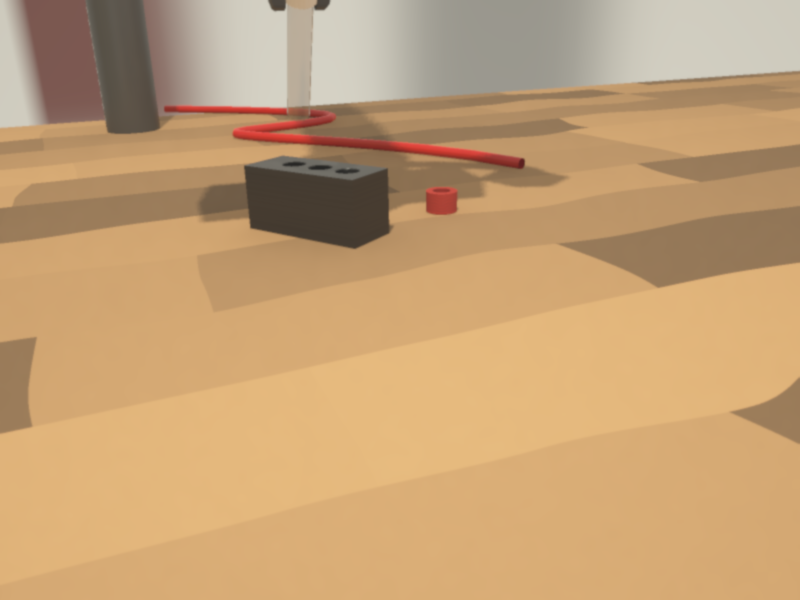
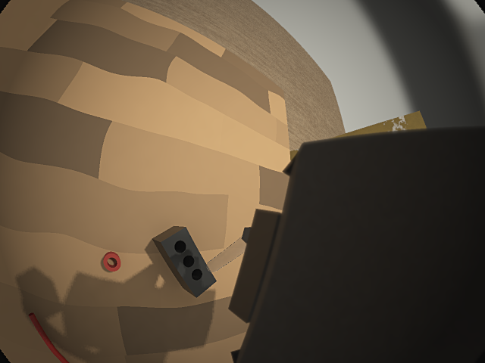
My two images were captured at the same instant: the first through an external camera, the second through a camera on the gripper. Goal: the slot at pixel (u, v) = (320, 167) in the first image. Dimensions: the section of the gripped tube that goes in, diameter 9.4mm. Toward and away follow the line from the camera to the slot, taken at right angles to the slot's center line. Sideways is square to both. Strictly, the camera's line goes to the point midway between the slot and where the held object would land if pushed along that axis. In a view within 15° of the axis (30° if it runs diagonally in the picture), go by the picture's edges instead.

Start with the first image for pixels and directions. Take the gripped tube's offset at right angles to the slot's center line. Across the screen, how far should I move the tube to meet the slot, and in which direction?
7.7 mm to the right

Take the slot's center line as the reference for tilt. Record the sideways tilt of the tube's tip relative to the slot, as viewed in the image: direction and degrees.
Left, 4°

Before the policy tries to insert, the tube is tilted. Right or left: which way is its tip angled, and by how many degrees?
Left, 4 degrees

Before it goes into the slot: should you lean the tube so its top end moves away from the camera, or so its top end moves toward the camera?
away

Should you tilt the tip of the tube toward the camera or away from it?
toward

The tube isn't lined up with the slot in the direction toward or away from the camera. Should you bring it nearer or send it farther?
Farther
